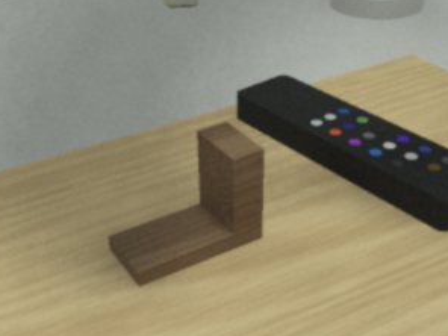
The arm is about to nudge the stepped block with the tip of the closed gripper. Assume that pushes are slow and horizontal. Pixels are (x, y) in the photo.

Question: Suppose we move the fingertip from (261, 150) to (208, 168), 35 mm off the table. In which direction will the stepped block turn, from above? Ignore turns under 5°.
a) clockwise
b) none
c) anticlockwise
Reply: c
